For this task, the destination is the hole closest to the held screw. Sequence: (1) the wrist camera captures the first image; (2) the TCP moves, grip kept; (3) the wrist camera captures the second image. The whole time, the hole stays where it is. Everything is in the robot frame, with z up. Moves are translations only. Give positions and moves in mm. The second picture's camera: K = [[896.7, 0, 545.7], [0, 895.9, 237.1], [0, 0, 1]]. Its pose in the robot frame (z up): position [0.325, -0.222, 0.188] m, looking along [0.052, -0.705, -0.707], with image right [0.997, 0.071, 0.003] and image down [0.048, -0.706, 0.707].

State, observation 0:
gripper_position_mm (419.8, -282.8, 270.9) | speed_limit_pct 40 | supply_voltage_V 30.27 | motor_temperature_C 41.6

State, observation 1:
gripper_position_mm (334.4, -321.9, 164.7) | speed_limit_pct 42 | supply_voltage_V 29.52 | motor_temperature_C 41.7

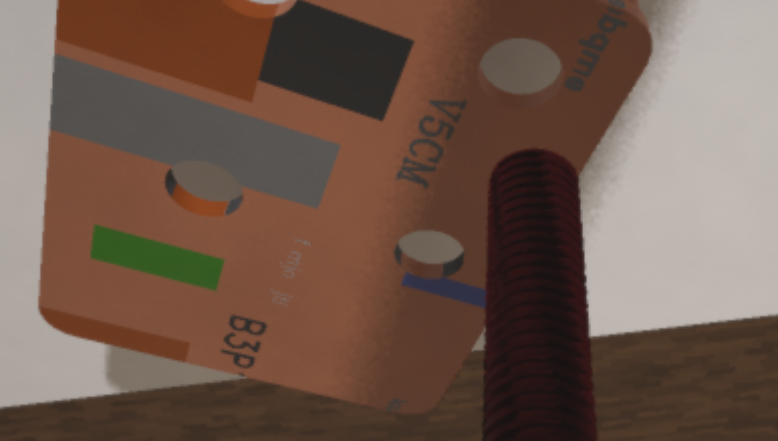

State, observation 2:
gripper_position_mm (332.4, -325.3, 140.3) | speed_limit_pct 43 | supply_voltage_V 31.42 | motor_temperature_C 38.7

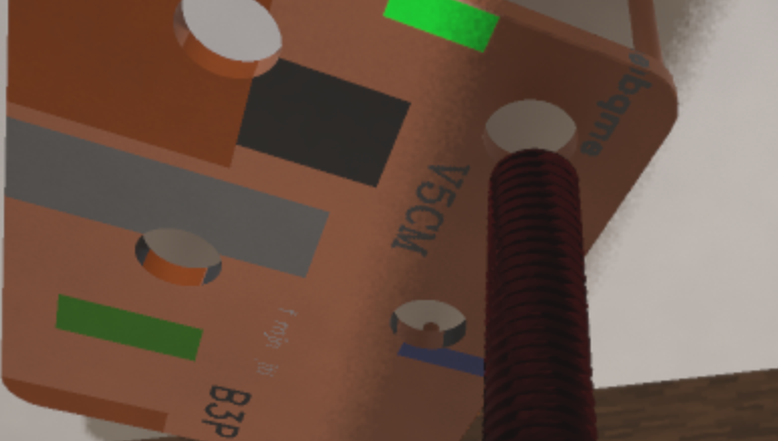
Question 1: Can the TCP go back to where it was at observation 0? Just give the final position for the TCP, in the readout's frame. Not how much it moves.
(419.8, -282.8, 270.9)

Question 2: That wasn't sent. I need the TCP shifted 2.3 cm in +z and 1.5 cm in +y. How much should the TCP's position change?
(0.0, 15.0, 23.0)

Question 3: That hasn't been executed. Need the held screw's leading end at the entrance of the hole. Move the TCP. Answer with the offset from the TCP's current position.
(-0.8, 3.6, -7.2)
